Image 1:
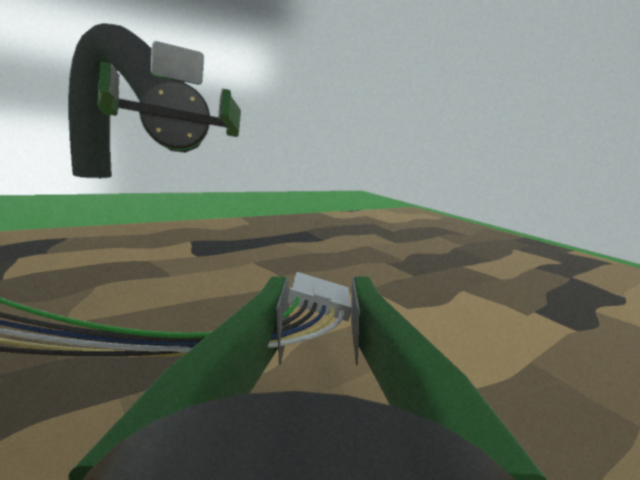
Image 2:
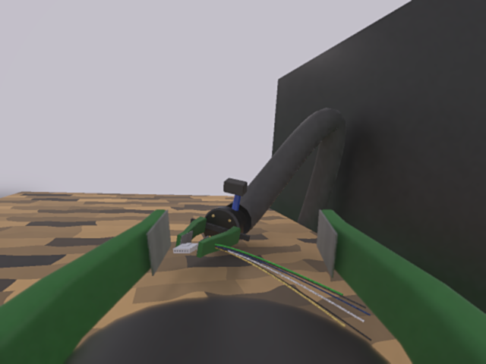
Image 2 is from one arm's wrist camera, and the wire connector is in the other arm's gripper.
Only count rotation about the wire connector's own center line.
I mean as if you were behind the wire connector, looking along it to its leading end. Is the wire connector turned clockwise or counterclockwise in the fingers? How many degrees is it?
Clockwise, 18 deg
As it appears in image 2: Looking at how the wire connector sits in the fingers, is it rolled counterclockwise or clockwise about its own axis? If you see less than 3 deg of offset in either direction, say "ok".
Counterclockwise
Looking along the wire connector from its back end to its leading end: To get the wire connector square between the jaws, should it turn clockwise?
No
